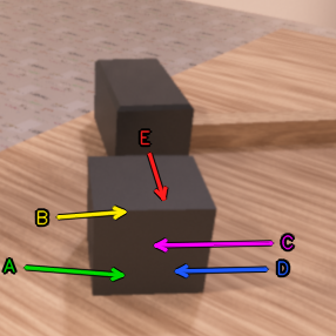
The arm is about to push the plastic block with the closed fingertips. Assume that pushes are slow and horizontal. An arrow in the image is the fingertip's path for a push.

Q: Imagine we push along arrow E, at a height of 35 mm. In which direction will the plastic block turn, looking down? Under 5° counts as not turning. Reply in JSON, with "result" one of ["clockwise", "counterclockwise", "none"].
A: {"result": "clockwise"}
